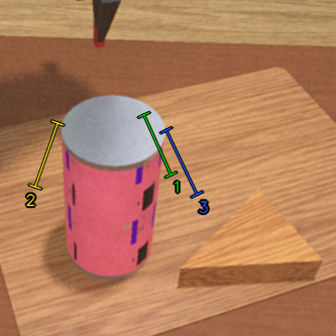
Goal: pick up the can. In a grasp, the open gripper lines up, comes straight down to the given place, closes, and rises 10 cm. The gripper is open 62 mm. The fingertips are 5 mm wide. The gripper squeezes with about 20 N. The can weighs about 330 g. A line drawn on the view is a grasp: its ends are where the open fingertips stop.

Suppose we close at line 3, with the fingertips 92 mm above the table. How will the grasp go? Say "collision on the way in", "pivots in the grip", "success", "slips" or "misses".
misses
